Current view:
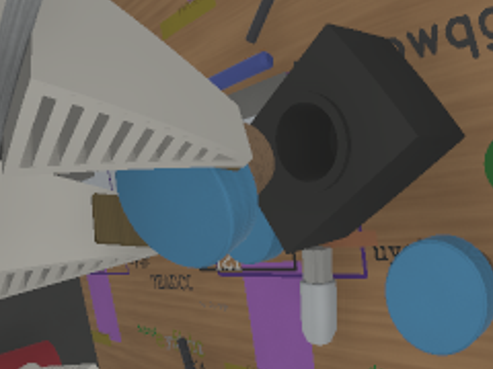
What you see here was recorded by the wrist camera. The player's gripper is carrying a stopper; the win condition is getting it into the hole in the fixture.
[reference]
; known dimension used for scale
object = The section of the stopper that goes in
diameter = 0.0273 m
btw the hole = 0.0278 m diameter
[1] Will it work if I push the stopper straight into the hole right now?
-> Not yet. Tilt the stopper's back end 17° toward the top of the picture and 10° away from the viewer, pivoting on its leading end. Move the stopper 2.8 mm toward the top of the picture and 3.5 mm away from the viewer. Then push it straight in.

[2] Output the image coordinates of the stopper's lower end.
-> [241, 155]

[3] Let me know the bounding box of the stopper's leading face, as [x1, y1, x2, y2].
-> [211, 120, 274, 189]

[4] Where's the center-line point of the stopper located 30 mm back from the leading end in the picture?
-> [176, 197]

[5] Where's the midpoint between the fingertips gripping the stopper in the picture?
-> [194, 187]

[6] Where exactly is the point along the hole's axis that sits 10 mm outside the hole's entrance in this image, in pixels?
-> [285, 143]

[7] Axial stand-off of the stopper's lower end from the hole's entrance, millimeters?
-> 33.6 mm

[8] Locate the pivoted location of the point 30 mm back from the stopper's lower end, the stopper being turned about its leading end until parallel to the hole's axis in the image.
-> [156, 165]

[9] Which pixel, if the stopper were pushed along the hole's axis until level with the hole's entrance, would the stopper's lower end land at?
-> [313, 149]

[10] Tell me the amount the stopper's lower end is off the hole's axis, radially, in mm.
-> 4.5 mm
